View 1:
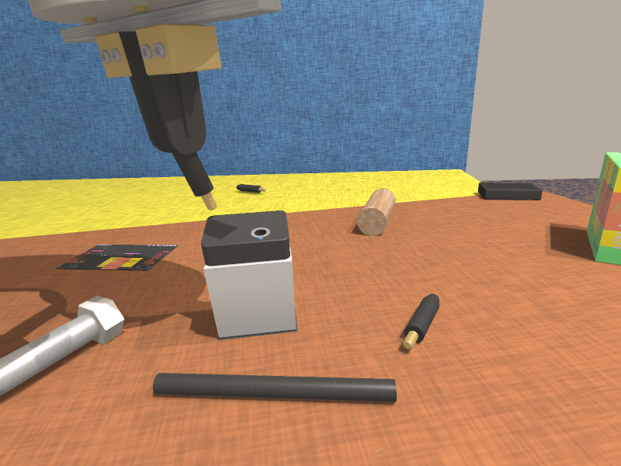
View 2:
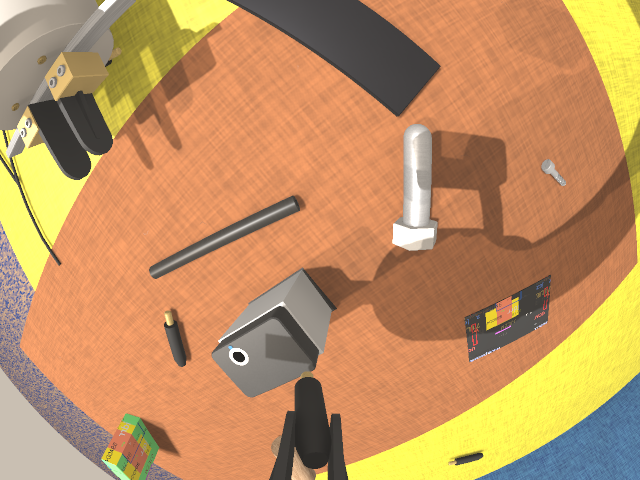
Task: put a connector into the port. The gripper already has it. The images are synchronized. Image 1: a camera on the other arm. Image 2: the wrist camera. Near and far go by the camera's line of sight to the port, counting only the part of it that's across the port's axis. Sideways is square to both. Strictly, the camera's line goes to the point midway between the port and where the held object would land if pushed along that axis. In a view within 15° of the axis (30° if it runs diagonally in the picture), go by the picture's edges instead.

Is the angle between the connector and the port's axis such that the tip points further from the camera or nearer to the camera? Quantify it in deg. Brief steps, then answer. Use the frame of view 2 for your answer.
Tip at (307, 375)
50 mm back along its center line: (314, 454)
If it were straight, that would be at (281, 469)
The difference has a component of 22.7 px nearer to the camera
At about 1.93 px/mm, that's 22.7 / 1.93 = 11.8 mm
Its tail end leans asin(11.8 / 50) = 14° that way, so its tip points further from the camera
=> 14° further
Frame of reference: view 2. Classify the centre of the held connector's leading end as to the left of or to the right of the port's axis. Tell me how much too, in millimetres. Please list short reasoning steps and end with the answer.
Tip at (307, 375), port at (238, 356)
Gap along the axis ≈ 5.3 mm
Pushed straight in, it lands at (308, 368)
Its miss has a component of 69.0 px to the right
Scale that way ≈ 2.21 px/mm
Offset = 69.0 / 2.21 = 31.2 mm
=> 31.2 mm right
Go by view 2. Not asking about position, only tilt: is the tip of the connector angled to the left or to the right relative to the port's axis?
Left
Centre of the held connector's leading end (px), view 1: (212, 208)
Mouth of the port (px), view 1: (260, 232)
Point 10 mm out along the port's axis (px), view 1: (258, 215)
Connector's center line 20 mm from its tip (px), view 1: (196, 176)
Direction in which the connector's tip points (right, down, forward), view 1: [0.27, 0.78, 0.56]
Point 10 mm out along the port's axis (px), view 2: (230, 368)
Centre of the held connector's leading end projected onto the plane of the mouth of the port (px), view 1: (214, 216)
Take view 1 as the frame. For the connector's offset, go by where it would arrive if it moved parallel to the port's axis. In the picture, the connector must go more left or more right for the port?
More right
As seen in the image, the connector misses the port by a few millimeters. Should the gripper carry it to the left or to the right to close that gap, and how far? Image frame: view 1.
To the right, 22.6 mm
